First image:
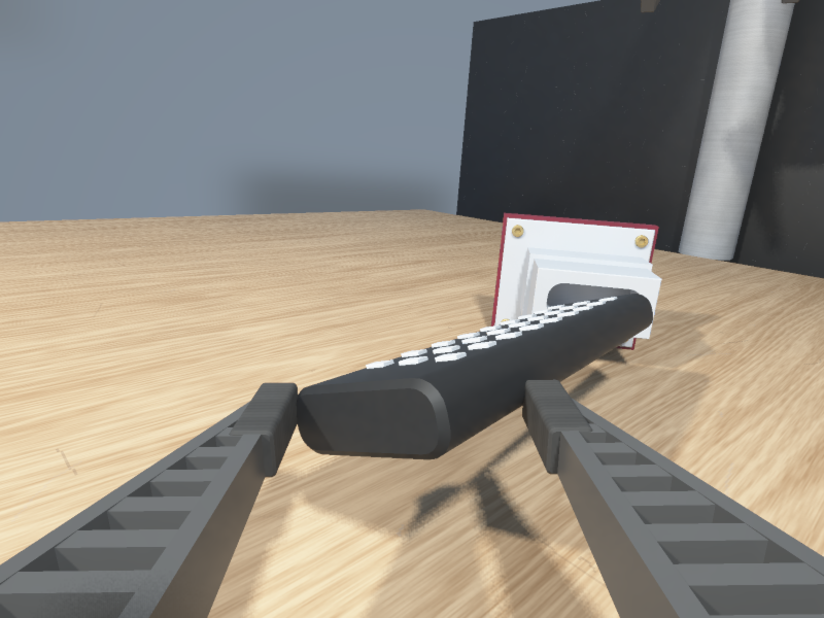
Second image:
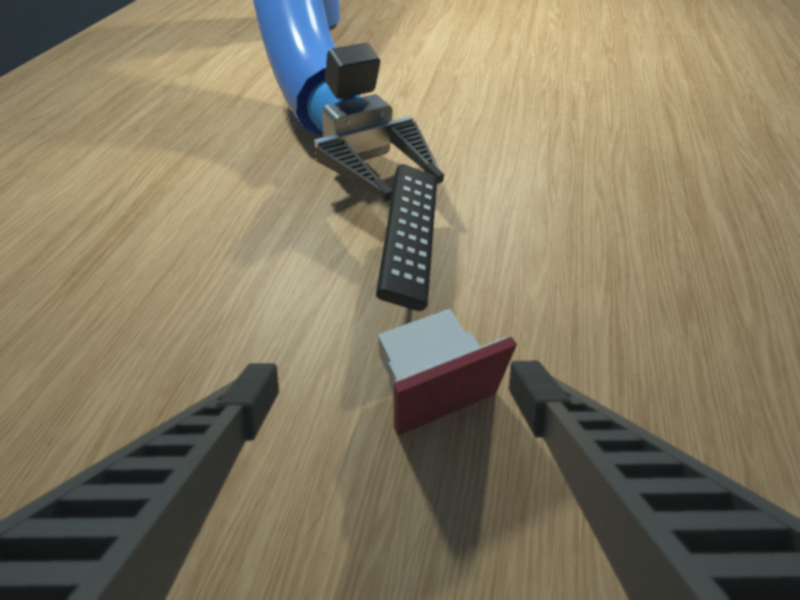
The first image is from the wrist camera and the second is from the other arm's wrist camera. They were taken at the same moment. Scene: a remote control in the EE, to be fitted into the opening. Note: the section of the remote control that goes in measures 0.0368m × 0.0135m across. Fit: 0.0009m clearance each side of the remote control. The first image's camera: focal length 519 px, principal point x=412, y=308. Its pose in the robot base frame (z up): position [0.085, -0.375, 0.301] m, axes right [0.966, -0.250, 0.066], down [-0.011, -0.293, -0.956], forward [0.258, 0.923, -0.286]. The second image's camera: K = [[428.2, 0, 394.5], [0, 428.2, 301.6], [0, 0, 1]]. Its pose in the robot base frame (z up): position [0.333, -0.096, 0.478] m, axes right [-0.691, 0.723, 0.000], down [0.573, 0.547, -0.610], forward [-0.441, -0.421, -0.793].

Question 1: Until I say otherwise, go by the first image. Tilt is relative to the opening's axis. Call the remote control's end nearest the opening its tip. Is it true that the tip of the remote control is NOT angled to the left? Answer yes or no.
yes
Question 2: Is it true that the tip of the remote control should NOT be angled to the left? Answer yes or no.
no
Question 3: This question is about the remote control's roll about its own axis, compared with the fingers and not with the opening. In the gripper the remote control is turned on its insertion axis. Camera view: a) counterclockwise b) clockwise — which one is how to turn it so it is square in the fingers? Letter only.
b
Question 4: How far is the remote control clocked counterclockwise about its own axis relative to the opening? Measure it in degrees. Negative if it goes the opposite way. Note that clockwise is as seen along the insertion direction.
20
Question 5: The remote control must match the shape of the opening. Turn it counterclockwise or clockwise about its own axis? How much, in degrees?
clockwise, 20°
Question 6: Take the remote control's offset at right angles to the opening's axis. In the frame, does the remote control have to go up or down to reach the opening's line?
It has to go down in the frame.
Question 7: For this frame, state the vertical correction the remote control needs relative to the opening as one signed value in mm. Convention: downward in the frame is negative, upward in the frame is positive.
-1.8 mm
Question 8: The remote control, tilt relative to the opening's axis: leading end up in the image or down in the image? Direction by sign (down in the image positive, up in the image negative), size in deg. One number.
5
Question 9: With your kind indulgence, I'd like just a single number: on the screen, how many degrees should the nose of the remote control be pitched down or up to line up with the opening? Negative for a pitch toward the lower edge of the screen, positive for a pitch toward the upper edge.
+5°
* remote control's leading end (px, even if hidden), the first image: x=601, y=316
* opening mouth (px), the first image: x=594, y=303
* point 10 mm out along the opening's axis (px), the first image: x=598, y=310
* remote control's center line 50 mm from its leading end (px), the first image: x=546, y=340
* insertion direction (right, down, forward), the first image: [0.14, -0.27, 0.95]
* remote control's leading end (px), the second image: x=401, y=302
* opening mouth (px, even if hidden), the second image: x=414, y=332
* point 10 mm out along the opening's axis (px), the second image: x=407, y=320
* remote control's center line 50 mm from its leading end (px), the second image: x=408, y=246
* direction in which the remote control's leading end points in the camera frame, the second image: [-0.11, 0.82, -0.56]
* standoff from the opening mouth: 24.8 mm
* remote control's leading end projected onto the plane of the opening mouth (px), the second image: x=417, y=329
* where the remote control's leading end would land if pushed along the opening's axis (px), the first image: x=589, y=299
